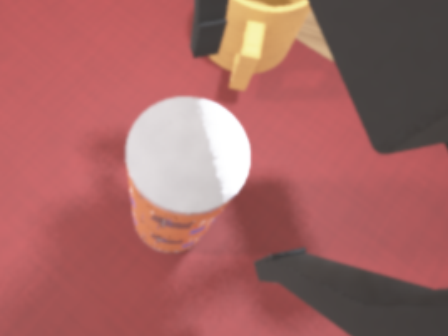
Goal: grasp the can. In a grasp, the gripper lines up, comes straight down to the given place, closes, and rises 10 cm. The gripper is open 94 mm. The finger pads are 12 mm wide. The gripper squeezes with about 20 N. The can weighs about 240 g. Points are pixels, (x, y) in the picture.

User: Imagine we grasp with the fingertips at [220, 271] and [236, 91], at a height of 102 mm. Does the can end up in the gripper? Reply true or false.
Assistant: false
